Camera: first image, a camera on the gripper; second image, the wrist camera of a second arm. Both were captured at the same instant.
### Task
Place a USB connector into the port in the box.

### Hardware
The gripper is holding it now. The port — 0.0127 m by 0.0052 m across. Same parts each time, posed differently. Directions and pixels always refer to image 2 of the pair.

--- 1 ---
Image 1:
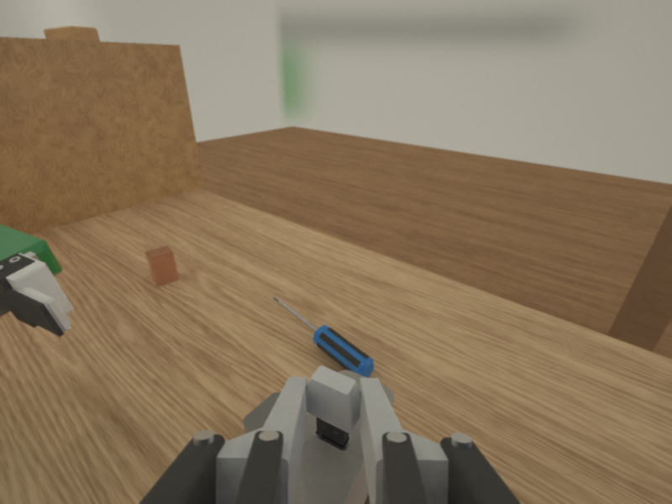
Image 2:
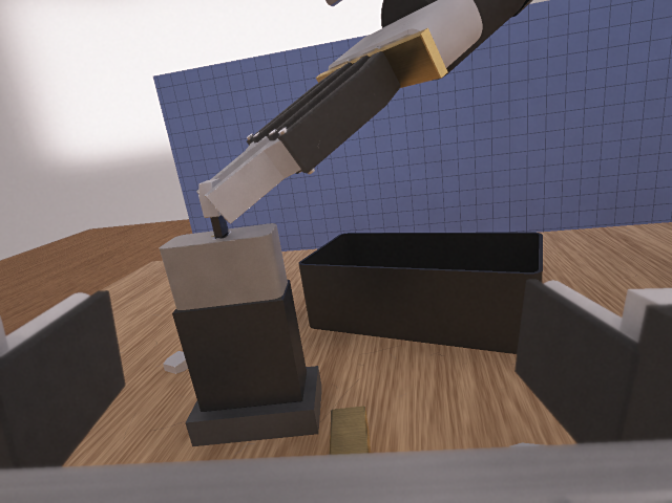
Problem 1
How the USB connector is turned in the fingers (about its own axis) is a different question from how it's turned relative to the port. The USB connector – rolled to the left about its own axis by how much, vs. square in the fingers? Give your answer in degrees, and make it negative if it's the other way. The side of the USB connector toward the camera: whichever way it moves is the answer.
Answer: +28
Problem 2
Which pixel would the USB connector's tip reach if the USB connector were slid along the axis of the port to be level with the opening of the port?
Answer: (222, 235)
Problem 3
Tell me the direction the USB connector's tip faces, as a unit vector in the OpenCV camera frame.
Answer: [0.14, 0.94, 0.30]

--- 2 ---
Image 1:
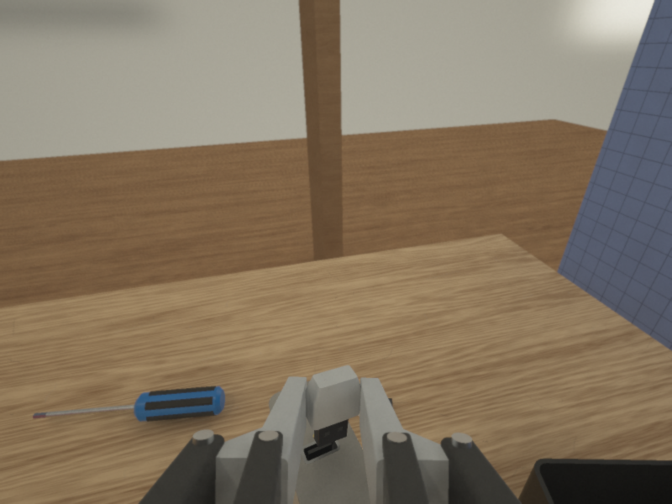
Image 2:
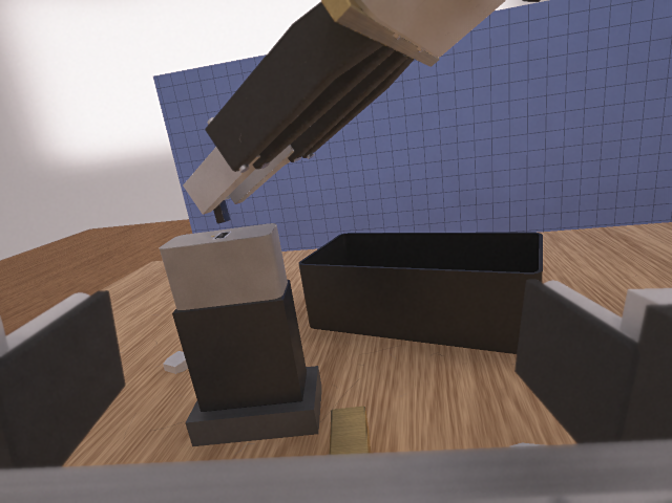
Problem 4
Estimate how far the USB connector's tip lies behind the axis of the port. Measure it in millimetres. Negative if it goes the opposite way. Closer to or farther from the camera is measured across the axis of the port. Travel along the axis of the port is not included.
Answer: +3
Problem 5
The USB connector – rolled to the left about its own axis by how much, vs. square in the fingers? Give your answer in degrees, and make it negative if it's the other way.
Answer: -26
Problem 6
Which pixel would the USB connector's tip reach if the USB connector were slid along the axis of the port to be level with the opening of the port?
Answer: (226, 233)
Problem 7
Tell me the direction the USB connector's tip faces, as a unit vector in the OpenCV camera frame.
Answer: [0.22, 0.96, 0.17]

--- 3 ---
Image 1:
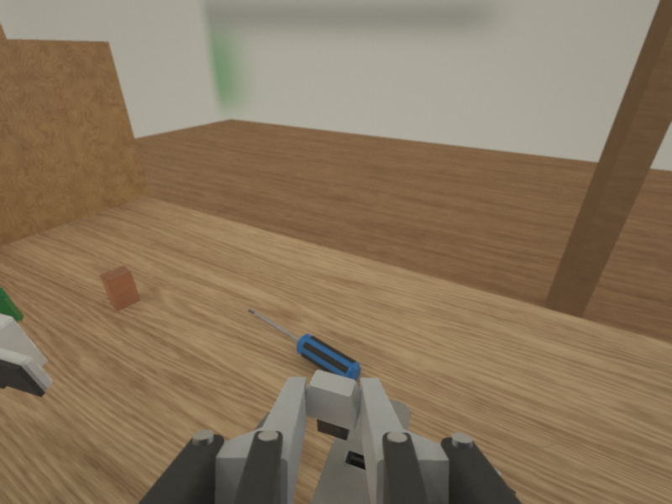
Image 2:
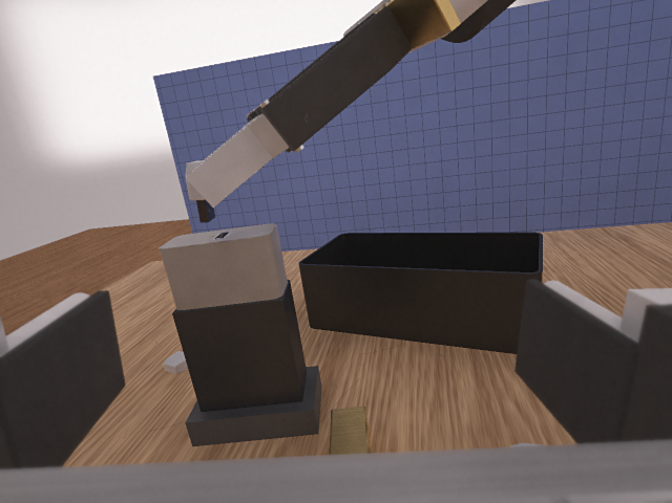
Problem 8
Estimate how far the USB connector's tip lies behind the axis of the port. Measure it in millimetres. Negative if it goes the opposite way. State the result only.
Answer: -11
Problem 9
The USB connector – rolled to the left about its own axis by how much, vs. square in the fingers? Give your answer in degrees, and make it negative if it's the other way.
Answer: +18
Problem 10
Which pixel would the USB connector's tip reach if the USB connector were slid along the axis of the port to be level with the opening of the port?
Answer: (213, 241)
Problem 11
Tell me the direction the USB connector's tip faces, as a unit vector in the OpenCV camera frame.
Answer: [0.07, 0.95, 0.29]

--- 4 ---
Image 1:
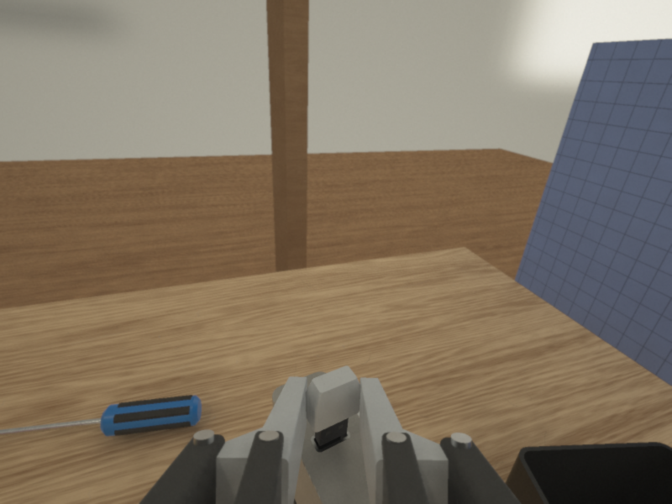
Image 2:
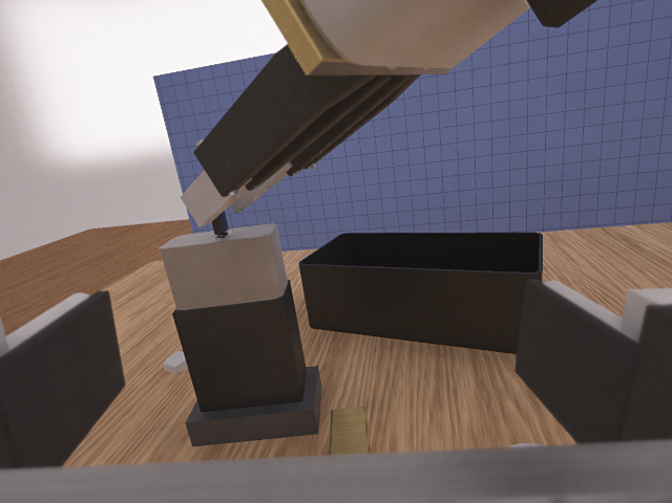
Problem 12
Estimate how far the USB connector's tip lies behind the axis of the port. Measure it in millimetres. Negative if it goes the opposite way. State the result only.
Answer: 0
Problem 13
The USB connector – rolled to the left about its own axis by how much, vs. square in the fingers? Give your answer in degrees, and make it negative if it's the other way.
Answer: -30
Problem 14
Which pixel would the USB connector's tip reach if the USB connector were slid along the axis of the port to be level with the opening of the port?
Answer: (222, 235)
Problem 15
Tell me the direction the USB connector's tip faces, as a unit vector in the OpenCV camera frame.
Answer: [0.14, 0.95, 0.30]

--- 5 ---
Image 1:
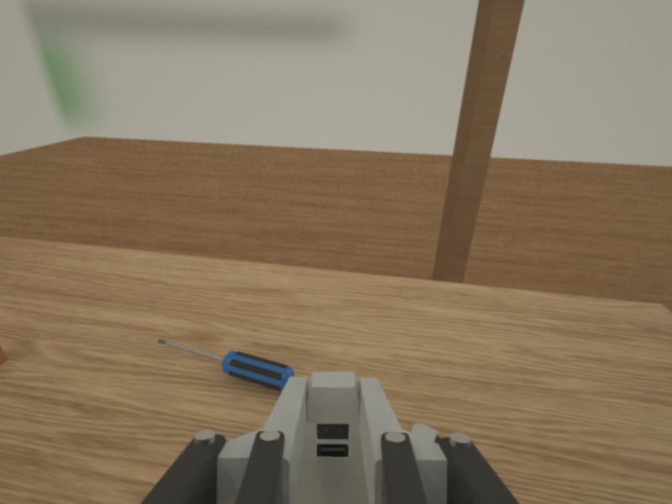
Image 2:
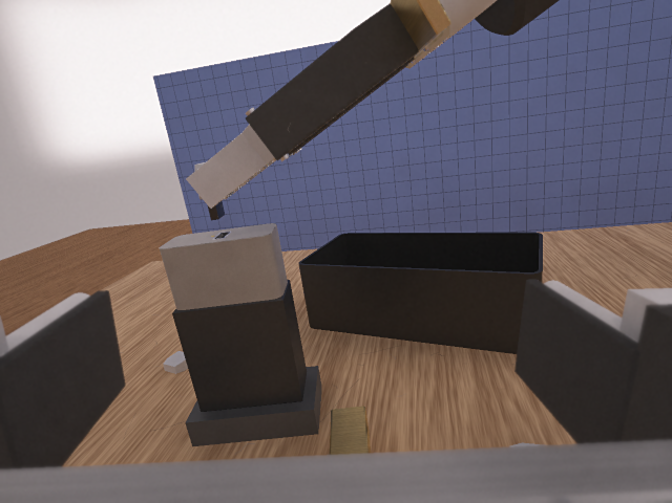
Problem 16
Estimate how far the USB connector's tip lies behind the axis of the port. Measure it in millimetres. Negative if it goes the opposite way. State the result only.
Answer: 0
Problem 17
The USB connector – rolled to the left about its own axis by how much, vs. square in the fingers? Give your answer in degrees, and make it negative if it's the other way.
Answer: 0
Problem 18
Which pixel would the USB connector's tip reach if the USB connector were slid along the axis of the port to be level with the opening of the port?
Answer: (222, 235)
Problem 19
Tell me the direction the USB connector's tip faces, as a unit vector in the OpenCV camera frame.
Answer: [0.14, 0.94, 0.30]

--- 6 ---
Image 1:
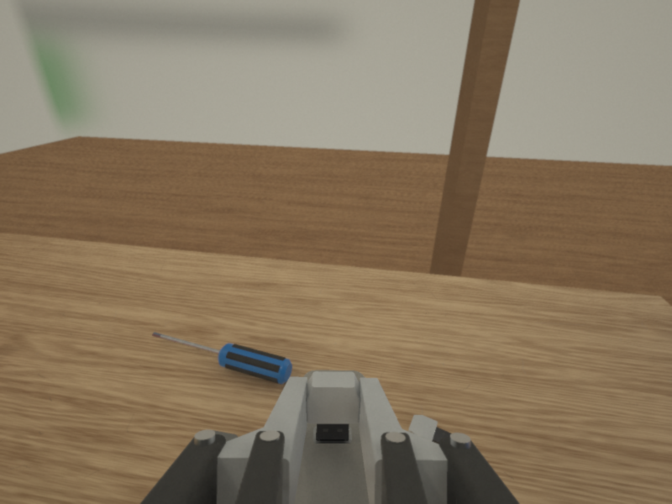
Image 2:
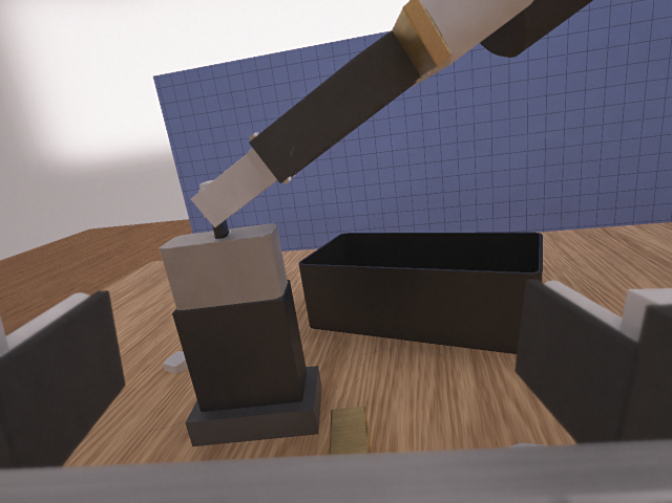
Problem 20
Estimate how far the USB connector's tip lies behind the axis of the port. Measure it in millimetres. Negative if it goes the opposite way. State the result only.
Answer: 0
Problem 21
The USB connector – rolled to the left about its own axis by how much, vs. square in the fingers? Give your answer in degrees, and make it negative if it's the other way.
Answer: -1
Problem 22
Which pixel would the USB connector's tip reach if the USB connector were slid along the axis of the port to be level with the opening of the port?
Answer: (222, 235)
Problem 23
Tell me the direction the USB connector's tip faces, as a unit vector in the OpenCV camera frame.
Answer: [0.14, 0.94, 0.30]
